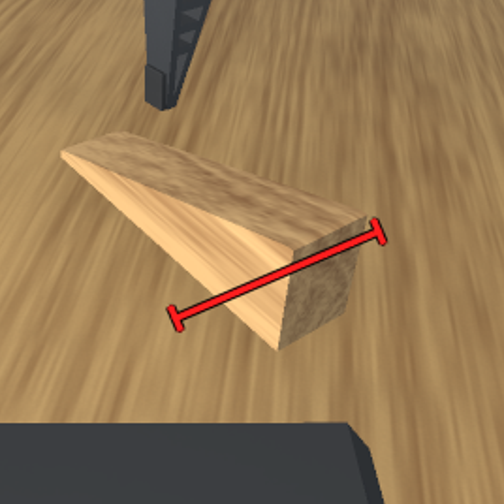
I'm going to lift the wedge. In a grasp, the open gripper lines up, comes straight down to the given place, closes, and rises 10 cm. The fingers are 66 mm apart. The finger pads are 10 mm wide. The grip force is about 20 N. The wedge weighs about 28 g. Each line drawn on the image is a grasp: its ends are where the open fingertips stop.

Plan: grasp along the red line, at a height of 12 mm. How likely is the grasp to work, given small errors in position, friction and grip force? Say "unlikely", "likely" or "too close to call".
likely
